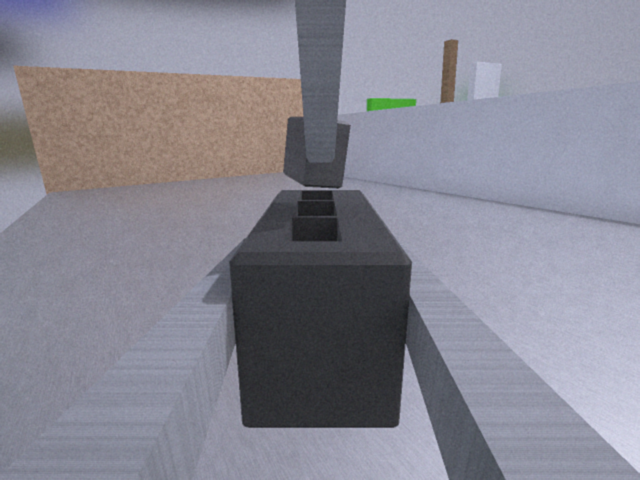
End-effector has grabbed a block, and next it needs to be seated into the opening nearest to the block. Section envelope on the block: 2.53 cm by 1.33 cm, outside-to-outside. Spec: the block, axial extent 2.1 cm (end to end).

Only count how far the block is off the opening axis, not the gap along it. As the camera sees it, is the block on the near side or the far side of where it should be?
the near side
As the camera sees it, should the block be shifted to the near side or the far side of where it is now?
the far side
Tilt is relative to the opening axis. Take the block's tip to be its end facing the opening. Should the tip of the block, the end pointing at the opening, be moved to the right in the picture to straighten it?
Yes
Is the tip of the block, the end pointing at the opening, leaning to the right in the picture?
No
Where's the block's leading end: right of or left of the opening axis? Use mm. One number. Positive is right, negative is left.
-1.8
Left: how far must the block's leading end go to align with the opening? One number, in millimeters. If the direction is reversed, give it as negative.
-1.8
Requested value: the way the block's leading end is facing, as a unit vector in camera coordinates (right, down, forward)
[-0.12, 0.95, 0.29]
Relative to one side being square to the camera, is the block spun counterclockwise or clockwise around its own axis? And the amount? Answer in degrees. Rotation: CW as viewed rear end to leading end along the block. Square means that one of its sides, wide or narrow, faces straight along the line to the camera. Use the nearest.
counterclockwise, 20°
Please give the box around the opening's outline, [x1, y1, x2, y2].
[292, 201, 337, 215]
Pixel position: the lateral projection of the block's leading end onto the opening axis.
[315, 180]
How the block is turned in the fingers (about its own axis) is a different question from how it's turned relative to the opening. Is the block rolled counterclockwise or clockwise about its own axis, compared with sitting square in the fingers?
counterclockwise
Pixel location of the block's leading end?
[310, 181]
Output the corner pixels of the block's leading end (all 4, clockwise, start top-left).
[285, 175], [314, 177], [338, 188], [304, 186]
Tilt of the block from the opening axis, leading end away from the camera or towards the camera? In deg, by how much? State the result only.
0°
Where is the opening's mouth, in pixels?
[315, 207]
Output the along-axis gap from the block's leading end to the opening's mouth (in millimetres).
10.2 mm
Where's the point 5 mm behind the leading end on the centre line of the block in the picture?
[311, 167]
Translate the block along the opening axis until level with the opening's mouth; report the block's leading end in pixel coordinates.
[310, 210]
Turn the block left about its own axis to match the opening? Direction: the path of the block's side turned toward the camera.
yes
